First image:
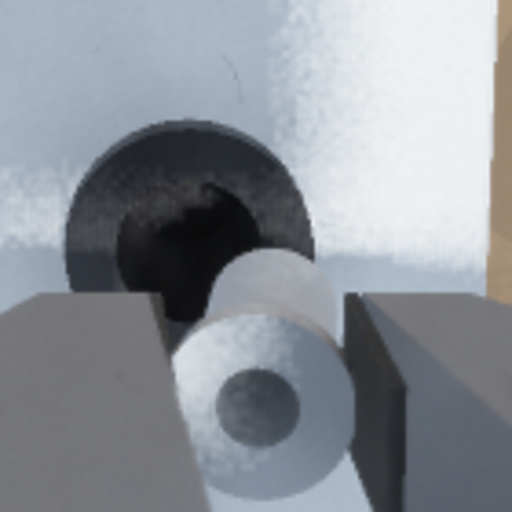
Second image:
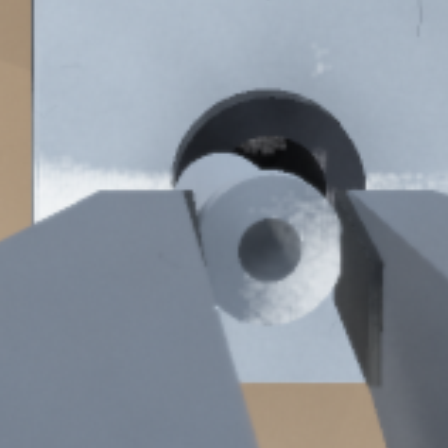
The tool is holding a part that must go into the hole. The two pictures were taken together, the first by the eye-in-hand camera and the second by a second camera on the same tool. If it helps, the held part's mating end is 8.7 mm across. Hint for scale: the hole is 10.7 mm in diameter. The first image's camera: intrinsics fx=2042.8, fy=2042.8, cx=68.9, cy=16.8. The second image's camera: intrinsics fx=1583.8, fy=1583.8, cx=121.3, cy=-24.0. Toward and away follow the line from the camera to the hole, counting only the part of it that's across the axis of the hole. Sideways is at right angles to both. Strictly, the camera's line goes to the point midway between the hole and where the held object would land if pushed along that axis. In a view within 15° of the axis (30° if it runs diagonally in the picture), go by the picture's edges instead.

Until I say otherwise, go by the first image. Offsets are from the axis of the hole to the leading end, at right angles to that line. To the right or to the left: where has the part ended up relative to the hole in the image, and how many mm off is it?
To the right, 5.6 mm

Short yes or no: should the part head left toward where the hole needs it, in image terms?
Yes

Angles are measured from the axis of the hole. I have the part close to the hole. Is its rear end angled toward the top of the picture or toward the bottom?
Bottom

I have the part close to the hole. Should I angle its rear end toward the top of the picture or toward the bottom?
Top

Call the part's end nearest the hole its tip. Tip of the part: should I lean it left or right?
Left.

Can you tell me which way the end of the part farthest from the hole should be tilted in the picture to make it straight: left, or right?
Right

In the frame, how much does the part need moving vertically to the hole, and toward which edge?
1.7 mm, toward the top edge

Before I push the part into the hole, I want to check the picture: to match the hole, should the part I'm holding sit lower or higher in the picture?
higher
